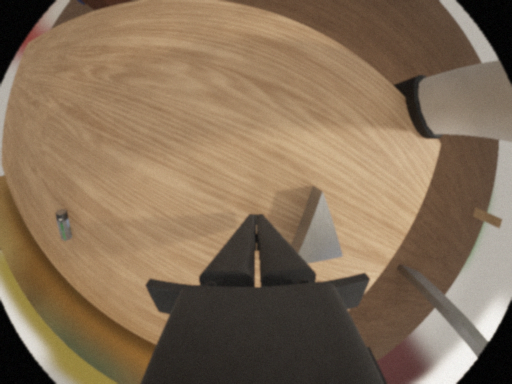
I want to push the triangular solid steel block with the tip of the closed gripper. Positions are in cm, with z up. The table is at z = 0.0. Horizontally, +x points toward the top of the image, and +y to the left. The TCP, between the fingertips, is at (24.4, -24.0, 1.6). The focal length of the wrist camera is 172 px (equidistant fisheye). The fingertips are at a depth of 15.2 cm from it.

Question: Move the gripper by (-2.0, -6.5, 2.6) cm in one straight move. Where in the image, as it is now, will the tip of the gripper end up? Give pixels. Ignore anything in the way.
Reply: (332, 252)

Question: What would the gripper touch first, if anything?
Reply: Nothing

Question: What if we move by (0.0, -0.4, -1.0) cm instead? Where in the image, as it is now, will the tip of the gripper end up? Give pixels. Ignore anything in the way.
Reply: (260, 218)

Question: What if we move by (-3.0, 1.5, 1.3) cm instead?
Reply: (239, 258)
